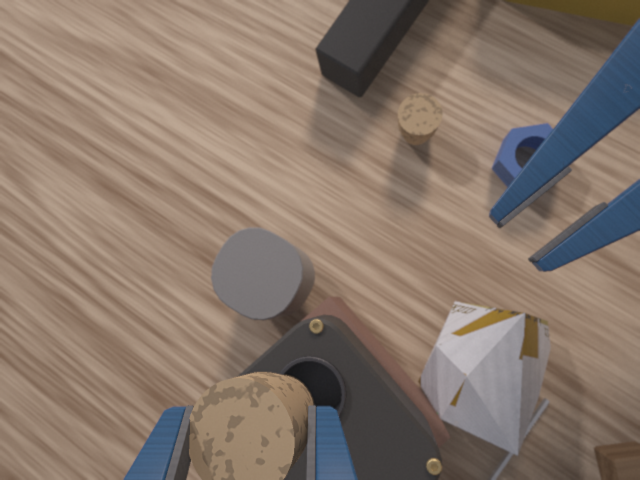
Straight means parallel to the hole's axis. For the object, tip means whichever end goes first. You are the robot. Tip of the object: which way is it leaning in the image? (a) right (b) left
a
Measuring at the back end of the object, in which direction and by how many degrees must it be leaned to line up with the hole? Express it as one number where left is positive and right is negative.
-8°
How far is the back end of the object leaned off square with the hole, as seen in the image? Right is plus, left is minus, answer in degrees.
-8°
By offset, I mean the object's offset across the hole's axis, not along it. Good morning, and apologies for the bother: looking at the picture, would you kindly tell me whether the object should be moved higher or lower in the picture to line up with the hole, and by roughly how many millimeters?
Lower, by 5.5 mm
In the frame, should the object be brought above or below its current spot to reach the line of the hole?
Below
